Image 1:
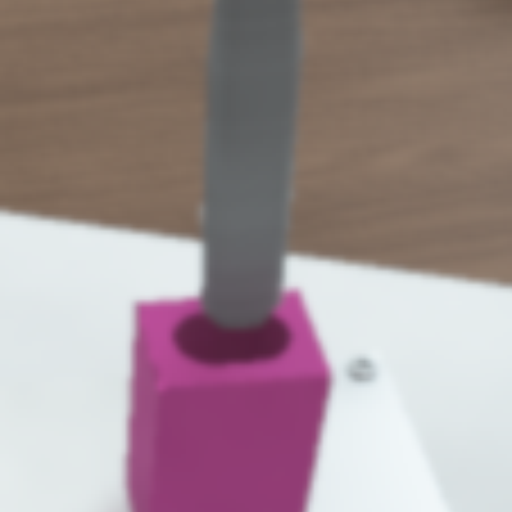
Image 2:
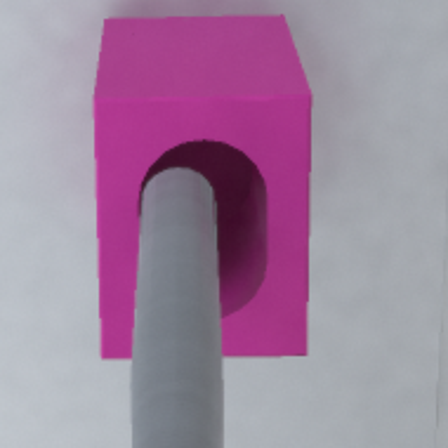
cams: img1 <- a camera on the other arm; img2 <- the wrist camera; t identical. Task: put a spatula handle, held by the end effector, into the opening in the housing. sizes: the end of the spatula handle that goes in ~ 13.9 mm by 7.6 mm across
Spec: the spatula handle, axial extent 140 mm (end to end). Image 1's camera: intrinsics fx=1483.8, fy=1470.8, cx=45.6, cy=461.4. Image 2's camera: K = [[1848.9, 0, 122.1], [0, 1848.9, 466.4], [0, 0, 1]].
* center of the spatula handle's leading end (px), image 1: [240, 318]
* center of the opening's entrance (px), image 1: [232, 336]
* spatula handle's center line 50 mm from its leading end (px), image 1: [254, 56]
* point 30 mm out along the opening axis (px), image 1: [250, 190]
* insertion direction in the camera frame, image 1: [0.00, 0.69, 0.72]
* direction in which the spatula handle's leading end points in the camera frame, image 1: [0.05, 0.70, 0.72]
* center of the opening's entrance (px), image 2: [203, 231]
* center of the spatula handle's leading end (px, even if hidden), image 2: [179, 219]
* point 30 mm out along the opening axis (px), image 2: [210, 324]
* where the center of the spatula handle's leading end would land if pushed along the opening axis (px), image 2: [178, 215]
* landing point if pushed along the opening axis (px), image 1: [239, 325]
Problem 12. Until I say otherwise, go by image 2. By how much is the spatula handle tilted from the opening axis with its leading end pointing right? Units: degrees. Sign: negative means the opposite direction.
+1
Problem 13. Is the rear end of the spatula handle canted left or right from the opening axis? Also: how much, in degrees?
left, 1°
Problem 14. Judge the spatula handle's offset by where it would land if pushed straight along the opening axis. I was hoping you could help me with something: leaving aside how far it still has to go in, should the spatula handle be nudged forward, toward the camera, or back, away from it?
back
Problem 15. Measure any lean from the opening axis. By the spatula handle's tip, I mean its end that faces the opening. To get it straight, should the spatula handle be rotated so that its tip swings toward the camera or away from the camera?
Away from the camera
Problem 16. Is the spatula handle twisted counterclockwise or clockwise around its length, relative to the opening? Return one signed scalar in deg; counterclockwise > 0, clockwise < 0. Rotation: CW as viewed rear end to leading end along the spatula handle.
0
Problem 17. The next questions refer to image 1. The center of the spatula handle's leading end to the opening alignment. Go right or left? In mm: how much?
left, 1.1 mm
